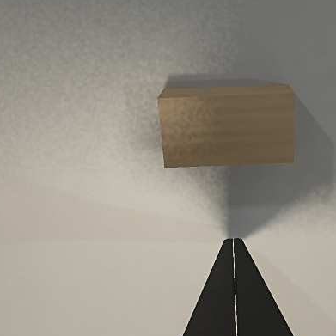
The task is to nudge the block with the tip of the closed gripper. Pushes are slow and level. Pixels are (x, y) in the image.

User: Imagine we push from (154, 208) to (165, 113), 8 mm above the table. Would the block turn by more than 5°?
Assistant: Yes.
